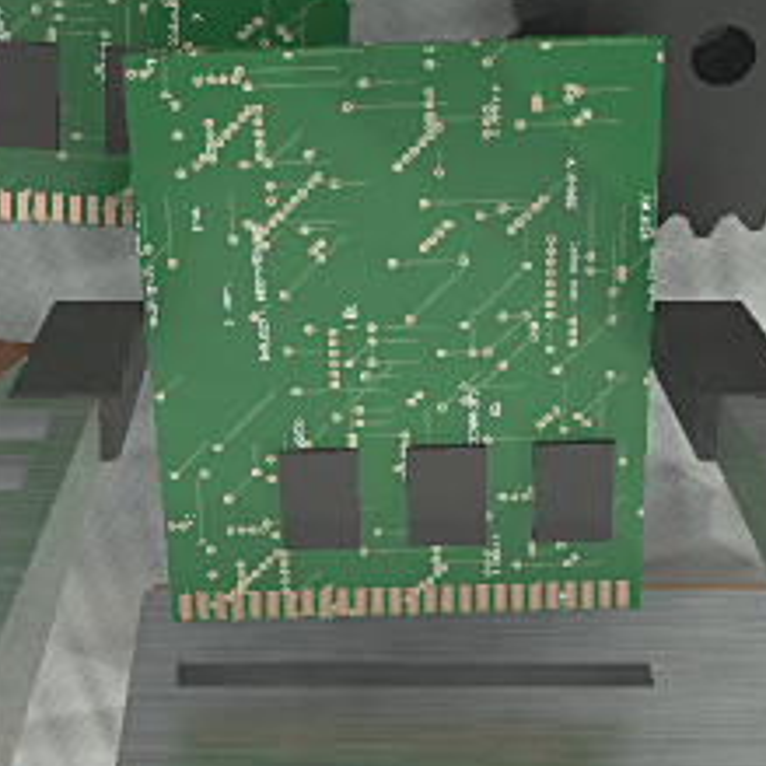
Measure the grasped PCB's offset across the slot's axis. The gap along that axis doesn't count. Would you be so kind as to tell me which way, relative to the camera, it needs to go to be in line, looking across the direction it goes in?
Toward the camera

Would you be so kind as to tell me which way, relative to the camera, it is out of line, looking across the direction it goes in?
Away from the camera

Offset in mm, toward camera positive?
-1.1 mm

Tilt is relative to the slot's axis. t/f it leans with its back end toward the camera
false

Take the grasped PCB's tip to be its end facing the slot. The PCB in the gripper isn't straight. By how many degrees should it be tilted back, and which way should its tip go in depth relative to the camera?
5°, tip away from the camera

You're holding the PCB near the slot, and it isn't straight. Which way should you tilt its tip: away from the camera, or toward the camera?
away

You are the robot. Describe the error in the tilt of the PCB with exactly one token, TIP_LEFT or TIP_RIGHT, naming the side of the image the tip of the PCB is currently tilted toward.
TIP_RIGHT

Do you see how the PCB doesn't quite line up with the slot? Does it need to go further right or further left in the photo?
It needs to go further right.
